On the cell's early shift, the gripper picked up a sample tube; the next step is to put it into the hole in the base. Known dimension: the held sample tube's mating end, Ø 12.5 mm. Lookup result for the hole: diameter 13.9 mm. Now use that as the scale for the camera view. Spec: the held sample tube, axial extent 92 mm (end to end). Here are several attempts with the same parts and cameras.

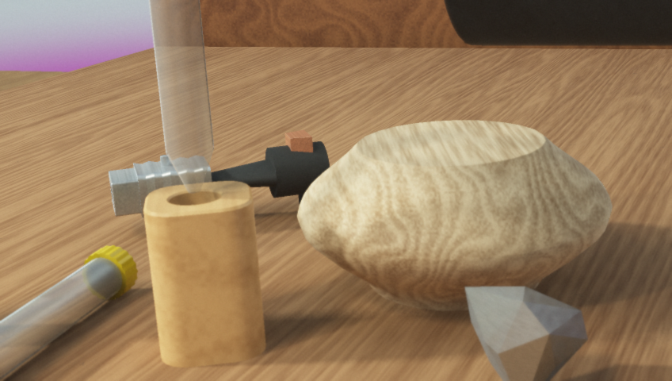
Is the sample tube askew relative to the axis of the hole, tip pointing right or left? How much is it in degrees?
0 degrees
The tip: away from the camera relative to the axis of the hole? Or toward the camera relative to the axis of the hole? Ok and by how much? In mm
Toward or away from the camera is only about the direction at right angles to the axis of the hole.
0 mm
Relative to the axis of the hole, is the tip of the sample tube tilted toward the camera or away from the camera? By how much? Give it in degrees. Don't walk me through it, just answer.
0 degrees
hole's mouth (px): (195, 197)

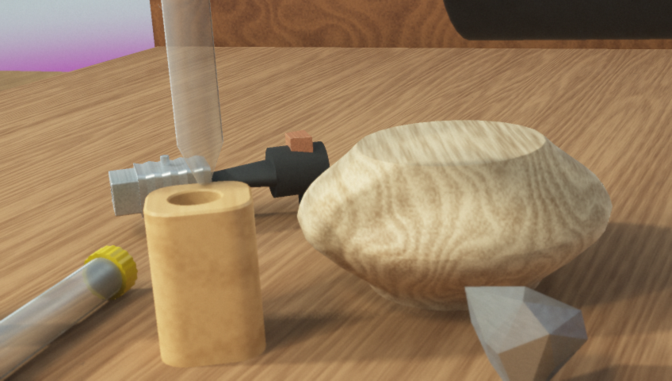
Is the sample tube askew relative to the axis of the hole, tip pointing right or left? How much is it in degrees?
0 degrees
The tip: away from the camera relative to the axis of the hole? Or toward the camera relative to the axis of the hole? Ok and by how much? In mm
away, 11 mm
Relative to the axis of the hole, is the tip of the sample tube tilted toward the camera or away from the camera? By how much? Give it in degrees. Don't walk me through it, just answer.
0 degrees
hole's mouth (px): (195, 197)

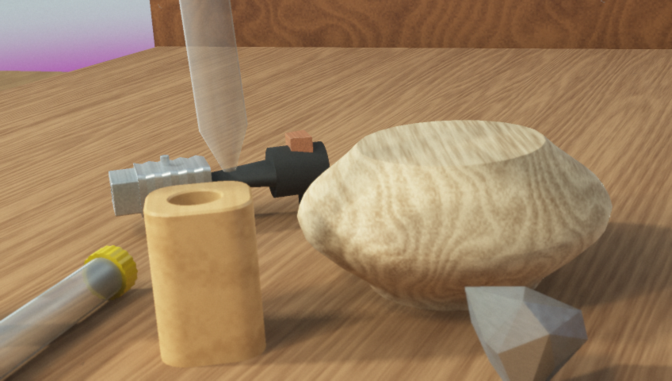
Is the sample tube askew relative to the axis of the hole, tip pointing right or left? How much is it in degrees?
right, 3 degrees
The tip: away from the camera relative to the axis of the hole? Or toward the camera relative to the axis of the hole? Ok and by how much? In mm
toward, 4 mm
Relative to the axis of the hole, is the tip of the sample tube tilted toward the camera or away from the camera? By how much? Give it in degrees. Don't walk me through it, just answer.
toward, 4 degrees
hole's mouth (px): (195, 197)

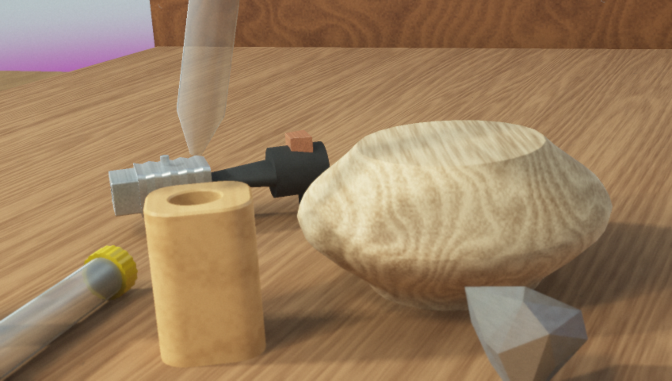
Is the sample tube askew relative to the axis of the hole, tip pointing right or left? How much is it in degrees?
left, 12 degrees
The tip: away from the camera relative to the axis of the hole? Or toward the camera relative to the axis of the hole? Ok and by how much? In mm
away, 2 mm
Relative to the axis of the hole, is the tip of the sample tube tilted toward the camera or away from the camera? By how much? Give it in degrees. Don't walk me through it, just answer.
away, 3 degrees
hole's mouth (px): (195, 197)

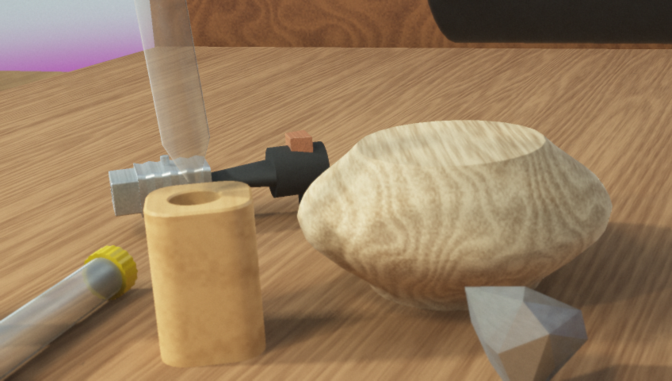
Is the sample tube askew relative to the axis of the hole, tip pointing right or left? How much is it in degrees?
right, 4 degrees
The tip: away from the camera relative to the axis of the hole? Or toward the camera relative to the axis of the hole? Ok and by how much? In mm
away, 2 mm
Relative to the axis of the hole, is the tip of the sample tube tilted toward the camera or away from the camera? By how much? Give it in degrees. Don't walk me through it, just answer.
away, 6 degrees
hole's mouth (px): (195, 197)
